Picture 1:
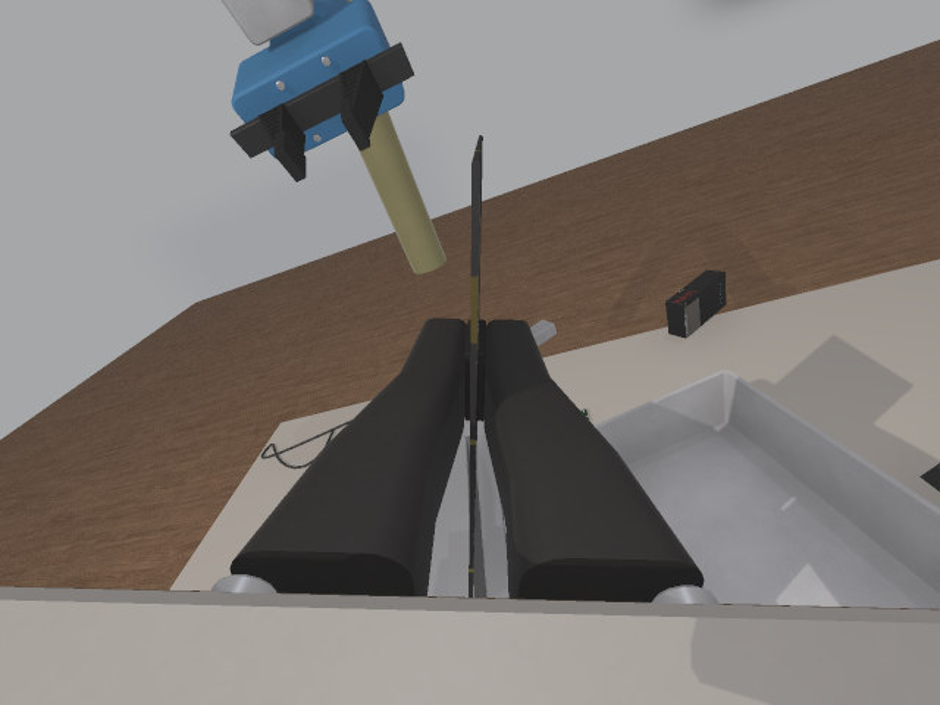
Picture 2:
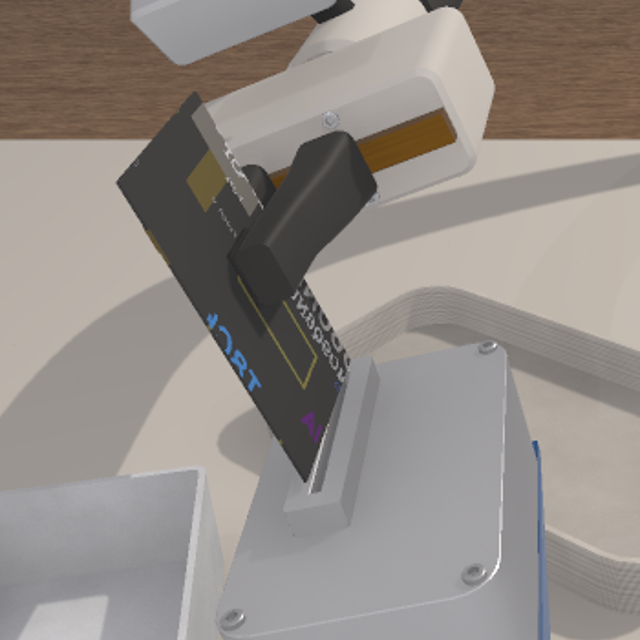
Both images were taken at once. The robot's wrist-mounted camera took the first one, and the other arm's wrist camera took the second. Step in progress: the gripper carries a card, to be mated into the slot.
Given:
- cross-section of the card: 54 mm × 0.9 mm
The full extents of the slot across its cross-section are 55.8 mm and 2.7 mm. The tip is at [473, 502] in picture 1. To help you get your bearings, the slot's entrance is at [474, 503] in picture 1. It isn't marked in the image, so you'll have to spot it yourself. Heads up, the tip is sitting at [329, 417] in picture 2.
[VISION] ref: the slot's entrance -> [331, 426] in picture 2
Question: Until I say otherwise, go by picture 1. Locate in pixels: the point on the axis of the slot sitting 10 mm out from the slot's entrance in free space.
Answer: [468, 478]
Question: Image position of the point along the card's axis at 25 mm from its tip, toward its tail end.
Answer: [474, 432]
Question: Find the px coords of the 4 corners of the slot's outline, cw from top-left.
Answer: [465, 435], [473, 434], [487, 608], [475, 609]
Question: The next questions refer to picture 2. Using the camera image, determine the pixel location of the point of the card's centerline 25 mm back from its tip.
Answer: [284, 341]
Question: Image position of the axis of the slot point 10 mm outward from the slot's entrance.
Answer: [319, 395]
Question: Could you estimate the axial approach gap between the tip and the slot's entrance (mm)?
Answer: 2 mm
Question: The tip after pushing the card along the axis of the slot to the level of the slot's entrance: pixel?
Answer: [332, 423]
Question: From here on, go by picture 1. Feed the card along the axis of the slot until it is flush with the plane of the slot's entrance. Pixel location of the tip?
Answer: [474, 507]
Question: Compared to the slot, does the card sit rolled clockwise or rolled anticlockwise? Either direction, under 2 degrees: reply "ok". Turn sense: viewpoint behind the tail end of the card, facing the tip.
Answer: Clockwise
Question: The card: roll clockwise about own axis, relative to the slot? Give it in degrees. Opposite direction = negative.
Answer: +4
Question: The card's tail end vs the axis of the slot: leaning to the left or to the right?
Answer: Right
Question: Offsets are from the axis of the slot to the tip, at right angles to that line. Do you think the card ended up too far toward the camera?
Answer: Yes
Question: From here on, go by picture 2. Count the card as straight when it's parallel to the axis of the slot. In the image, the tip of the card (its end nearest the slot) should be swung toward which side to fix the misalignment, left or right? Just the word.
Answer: left
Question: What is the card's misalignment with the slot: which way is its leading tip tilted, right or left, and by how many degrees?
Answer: Right, 9 degrees
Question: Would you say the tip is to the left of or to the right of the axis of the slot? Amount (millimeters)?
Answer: 0 mm
